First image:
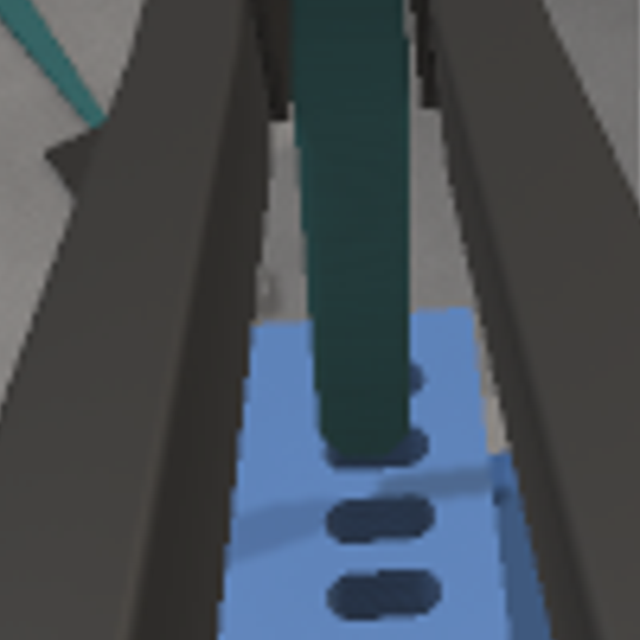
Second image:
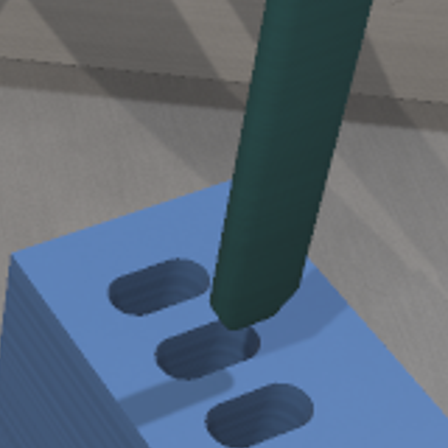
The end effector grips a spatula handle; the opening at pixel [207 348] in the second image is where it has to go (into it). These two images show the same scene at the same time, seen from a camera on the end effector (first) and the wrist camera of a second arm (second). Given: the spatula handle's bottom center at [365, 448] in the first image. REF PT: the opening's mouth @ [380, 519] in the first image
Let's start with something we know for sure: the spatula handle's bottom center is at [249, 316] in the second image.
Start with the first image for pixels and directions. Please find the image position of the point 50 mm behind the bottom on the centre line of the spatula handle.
[352, 137]

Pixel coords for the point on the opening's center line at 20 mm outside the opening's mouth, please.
[363, 423]

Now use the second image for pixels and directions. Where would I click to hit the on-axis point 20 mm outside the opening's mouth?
[243, 224]

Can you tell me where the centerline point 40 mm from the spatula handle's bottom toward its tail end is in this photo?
[314, 24]

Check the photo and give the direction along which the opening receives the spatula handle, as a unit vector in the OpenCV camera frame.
[-0.04, 0.62, 0.79]

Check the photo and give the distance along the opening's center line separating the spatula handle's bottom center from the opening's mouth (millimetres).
9.4 mm

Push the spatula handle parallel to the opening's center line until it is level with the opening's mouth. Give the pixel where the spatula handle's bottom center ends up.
[232, 371]

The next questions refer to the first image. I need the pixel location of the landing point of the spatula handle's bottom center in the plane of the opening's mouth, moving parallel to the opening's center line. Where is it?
[373, 491]

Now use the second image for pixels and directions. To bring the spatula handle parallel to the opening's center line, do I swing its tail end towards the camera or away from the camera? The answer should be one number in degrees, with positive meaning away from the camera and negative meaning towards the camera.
3

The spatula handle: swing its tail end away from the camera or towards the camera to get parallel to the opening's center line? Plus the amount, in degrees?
away, 3°

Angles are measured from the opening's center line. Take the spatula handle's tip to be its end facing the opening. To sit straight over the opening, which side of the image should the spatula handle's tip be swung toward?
Left

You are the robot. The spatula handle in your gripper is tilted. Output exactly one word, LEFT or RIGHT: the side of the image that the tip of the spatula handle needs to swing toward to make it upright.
LEFT

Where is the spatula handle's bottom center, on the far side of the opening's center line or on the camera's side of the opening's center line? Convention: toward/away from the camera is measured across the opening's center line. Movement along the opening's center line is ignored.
camera's side

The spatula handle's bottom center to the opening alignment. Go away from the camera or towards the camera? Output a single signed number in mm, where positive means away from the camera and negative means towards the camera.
2.4

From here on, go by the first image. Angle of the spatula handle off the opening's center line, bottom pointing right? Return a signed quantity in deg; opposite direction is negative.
-4

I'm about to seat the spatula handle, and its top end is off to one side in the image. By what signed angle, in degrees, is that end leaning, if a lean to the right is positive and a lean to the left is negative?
4°
